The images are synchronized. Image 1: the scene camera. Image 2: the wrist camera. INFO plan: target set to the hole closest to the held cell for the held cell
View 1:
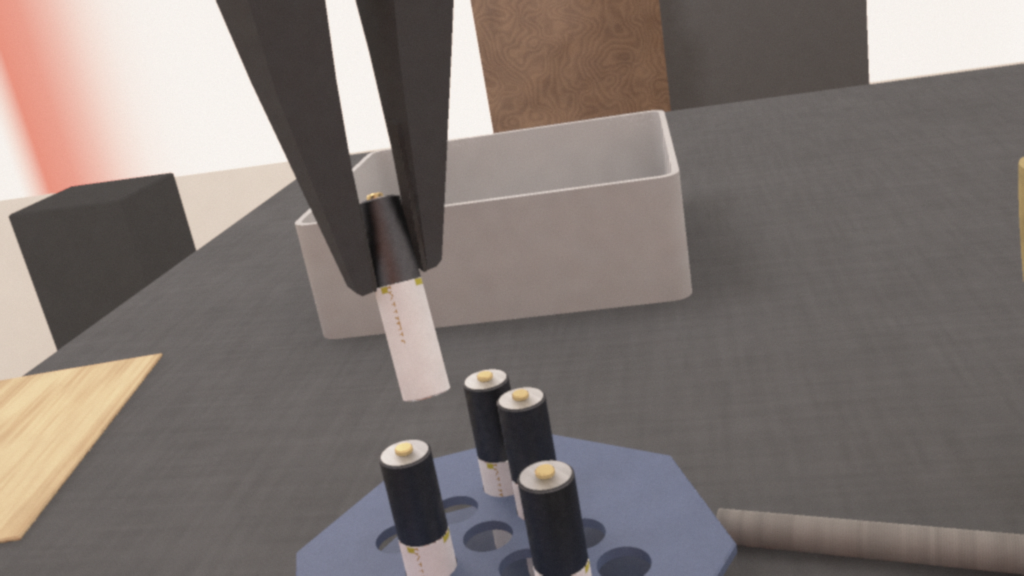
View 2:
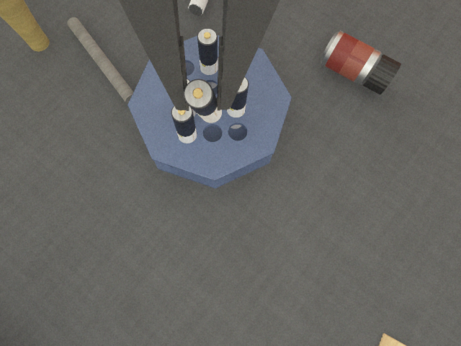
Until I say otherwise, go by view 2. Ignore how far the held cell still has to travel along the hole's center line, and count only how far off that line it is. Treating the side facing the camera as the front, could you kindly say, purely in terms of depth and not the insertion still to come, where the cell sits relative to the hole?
In front of it

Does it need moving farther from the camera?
Yes.

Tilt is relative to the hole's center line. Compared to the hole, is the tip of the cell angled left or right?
Right.

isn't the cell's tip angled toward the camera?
no
